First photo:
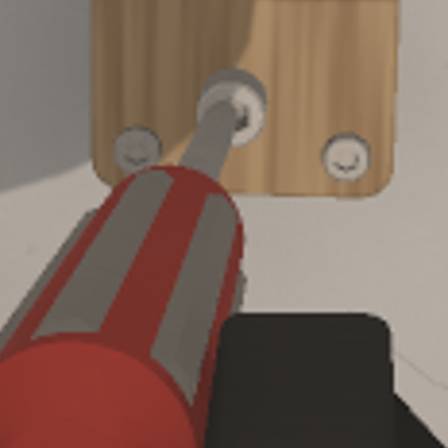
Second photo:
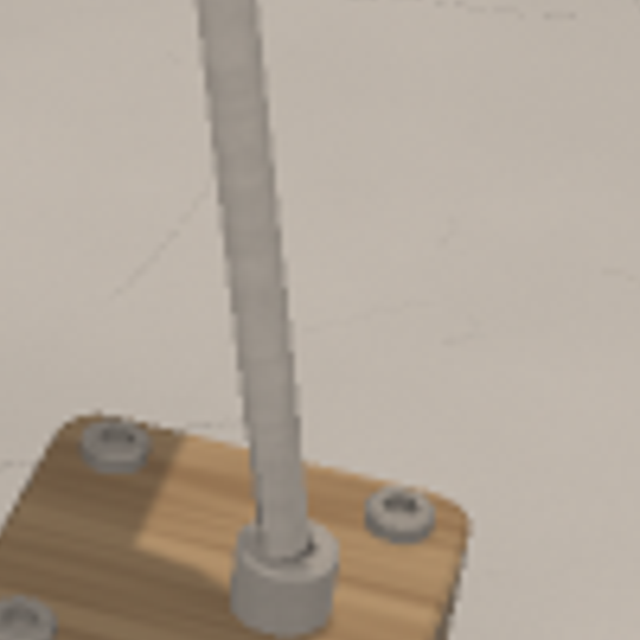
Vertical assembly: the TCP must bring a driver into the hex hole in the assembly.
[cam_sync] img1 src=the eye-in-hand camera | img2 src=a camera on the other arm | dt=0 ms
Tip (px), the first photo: [222, 116]
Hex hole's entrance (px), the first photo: [231, 116]
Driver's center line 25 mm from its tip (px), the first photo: [210, 142]
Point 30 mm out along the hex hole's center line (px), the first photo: [214, 211]
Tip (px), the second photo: [285, 545]
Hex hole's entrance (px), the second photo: [288, 543]
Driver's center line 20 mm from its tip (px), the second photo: [259, 304]
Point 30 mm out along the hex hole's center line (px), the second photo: [342, 185]
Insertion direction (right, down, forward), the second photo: [-0.06, 0.73, 0.68]
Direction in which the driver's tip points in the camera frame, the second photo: [0.14, 0.77, 0.62]
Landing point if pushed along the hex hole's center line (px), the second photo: [284, 550]
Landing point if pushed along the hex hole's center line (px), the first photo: [222, 115]

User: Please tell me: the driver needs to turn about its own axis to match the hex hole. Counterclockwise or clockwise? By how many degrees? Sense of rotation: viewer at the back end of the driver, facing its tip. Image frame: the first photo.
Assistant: Hard to tell from this view: probably between 14 degrees clockwise and 14 degrees counterclockwise. I'd look again from closer, or from another side.

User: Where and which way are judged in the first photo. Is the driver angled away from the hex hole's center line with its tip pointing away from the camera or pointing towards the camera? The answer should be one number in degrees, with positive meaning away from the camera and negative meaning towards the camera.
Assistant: 12

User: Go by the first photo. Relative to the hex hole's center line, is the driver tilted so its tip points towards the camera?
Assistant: No
